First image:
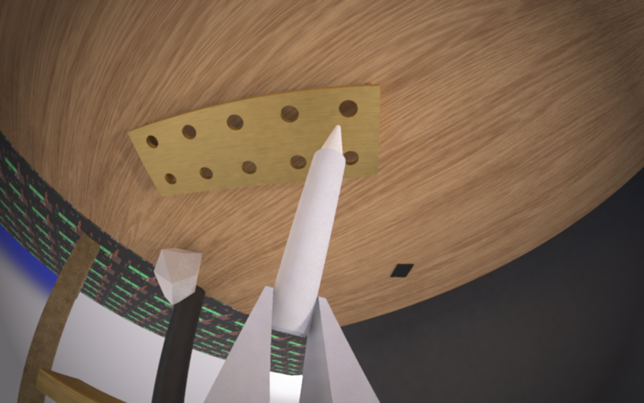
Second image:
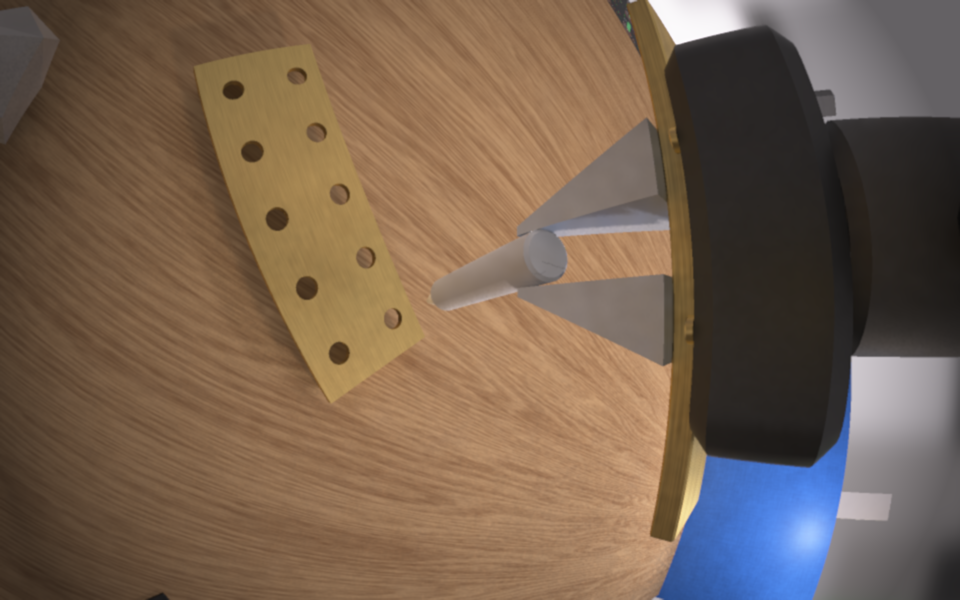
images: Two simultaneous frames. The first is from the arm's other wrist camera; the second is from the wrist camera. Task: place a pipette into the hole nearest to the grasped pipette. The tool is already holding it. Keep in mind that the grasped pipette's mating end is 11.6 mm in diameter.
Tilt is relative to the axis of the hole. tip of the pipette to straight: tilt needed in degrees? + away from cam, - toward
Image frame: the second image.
-17.7°
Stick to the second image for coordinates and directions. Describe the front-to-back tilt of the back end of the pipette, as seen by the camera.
Leaning toward the camera
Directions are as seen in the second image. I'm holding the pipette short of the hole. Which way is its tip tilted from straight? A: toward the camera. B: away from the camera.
B
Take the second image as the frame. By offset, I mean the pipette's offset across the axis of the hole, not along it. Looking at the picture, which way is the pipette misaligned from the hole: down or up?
Up
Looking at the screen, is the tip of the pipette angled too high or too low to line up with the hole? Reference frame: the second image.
Too low
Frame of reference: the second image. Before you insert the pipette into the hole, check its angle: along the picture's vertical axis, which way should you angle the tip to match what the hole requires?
Up
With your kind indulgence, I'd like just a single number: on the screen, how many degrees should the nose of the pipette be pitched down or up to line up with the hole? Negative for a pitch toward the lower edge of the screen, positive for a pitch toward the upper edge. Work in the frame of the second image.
+5.7°
